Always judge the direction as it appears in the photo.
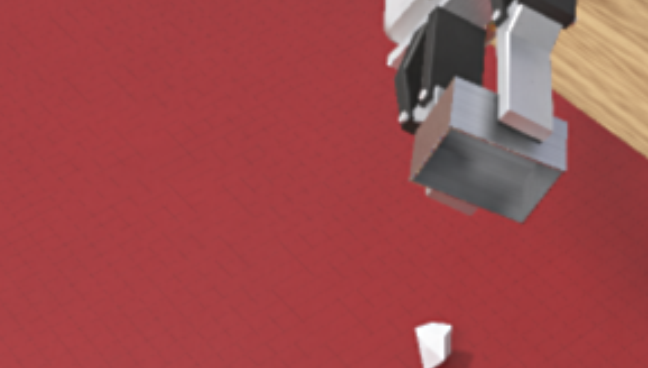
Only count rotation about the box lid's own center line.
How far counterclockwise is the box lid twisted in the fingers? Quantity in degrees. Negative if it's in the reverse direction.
+8
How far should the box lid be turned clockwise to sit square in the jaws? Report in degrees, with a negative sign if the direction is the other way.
+8
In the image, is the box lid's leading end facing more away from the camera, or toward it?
Toward
